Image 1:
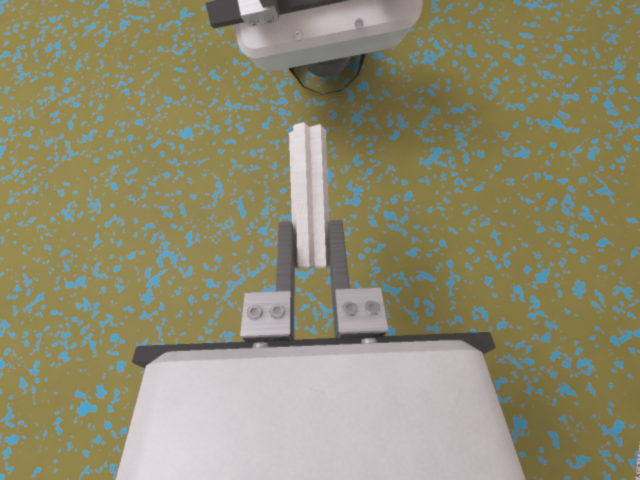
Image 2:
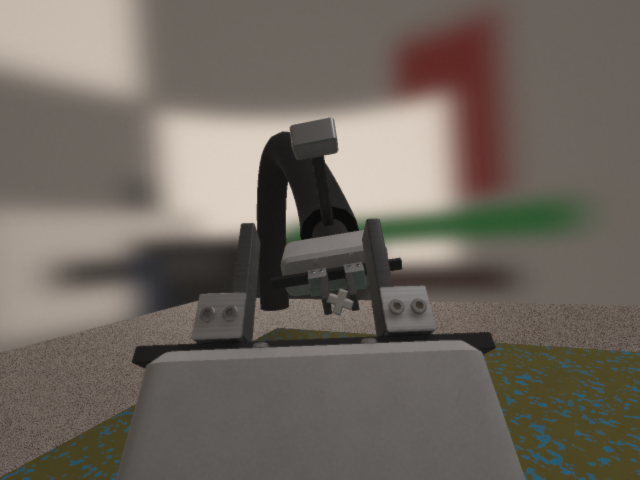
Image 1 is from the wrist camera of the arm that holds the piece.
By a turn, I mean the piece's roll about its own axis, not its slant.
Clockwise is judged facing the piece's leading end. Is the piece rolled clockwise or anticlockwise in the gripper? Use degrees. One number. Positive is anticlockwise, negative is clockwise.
-26.7

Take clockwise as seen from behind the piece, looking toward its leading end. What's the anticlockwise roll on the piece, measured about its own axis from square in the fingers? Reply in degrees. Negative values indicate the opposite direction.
26.7

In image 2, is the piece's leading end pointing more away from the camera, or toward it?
toward
